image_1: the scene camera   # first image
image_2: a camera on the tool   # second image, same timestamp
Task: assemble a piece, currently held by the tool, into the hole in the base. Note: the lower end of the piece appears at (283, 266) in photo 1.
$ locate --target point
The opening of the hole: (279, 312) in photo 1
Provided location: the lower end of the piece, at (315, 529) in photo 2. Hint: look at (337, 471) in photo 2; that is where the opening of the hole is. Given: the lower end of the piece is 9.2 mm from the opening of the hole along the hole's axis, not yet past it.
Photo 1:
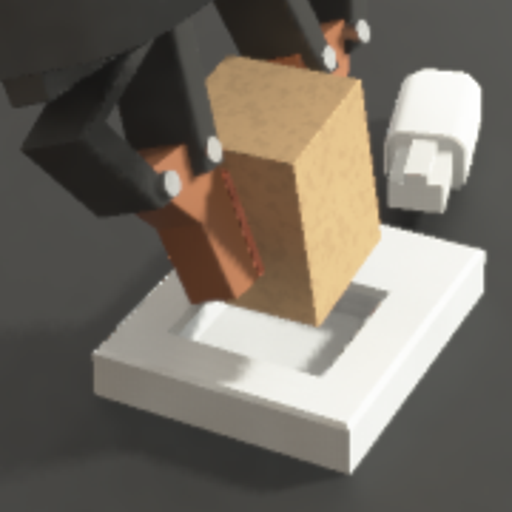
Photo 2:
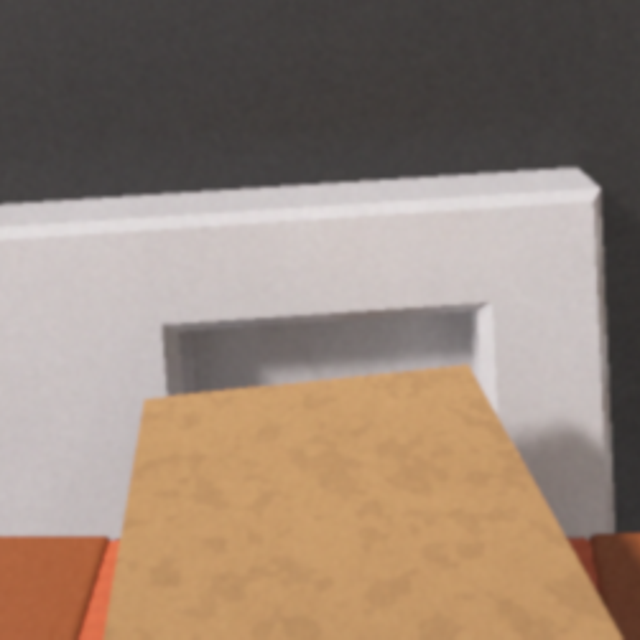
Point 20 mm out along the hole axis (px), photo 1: (278, 221)
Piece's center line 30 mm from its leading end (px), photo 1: (264, 137)
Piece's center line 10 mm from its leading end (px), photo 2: (328, 615)
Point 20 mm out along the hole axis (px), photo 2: (331, 618)
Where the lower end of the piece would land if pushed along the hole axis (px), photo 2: (320, 471)
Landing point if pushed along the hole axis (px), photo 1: (284, 307)

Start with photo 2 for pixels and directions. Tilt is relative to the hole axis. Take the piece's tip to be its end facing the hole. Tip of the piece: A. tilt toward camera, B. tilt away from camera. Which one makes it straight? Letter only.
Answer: B

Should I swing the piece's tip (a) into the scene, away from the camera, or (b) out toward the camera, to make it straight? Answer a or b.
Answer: a

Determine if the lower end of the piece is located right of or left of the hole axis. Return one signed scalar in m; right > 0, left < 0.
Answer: -0.0017

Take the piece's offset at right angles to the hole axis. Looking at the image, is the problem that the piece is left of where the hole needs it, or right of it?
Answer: It's left of it.

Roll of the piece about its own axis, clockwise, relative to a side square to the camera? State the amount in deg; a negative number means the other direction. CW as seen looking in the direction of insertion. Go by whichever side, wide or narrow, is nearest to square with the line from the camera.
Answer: 6.3

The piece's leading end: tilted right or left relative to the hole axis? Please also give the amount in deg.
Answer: Left, 8.6°

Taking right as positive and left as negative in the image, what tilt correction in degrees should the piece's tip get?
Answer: 8.6°

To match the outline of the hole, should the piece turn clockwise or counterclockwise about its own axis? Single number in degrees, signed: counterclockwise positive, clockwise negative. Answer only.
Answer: 2.0

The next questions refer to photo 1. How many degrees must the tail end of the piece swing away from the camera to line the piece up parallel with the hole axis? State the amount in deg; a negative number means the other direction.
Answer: 6.1

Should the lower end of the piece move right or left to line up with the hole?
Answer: Left

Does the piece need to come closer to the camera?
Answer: Yes.

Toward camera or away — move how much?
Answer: 1.4 mm toward the camera.
